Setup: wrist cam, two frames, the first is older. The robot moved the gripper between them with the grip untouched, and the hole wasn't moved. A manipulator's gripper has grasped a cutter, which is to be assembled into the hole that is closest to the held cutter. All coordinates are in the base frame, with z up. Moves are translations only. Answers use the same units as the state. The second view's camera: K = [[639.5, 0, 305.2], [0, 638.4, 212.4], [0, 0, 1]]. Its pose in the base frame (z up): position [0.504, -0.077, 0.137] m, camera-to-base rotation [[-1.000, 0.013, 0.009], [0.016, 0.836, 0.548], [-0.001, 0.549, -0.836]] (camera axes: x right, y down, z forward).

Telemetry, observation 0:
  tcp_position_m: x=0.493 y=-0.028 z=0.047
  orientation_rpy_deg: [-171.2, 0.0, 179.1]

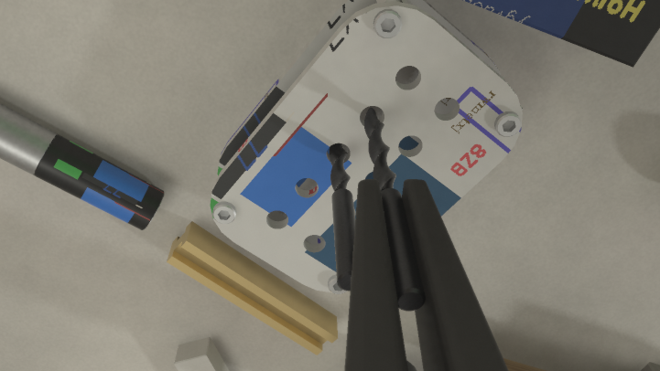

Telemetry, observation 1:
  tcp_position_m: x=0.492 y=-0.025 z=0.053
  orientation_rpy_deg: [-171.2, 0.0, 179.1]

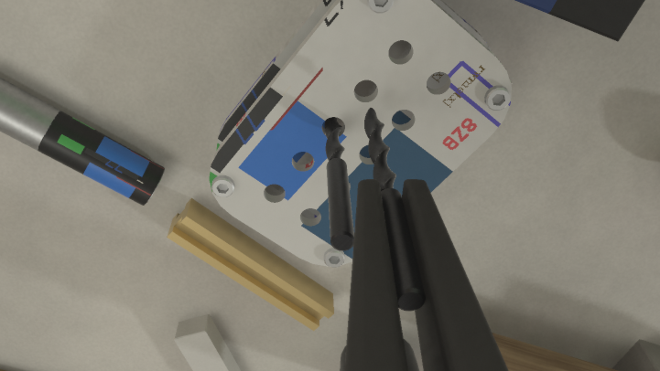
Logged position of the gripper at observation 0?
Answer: x=0.493 y=-0.028 z=0.047

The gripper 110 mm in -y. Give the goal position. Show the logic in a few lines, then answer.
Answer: Now at x=0.492 y=-0.025 z=0.053
Move by x=0.000 y=-0.110 z=0.000
x: 0.492 + 0.000 = 0.492
y: -0.025 - 0.110 = -0.135
z: 0.053 + 0.000 = 0.053
=> x=0.492 y=-0.135 z=0.053
